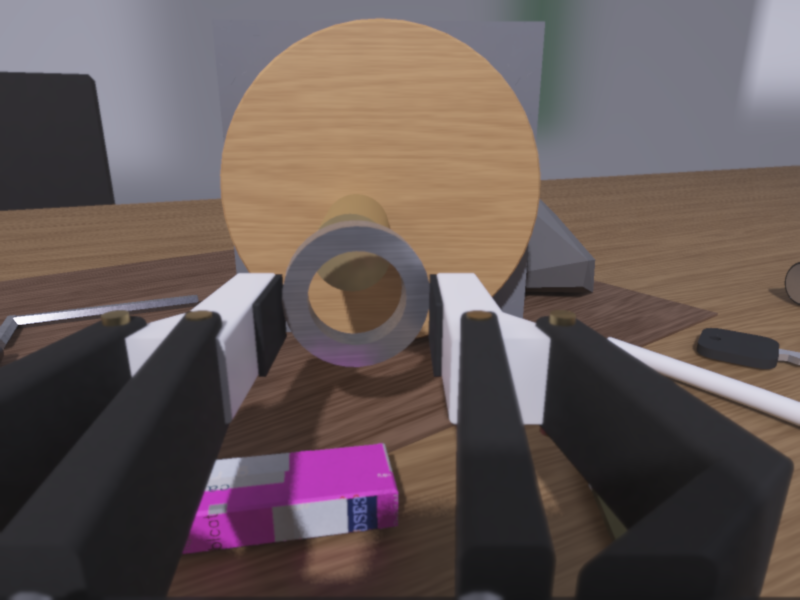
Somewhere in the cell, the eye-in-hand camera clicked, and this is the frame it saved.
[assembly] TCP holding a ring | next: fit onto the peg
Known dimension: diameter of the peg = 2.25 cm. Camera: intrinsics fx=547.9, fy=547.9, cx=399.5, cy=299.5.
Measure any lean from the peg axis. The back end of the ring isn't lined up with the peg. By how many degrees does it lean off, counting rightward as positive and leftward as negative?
+6°

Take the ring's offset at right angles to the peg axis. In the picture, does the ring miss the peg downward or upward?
It misses downward in the picture.

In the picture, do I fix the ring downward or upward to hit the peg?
Fix it upward in the picture.

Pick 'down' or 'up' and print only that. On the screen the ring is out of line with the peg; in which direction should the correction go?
up

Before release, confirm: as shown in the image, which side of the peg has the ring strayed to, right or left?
Right
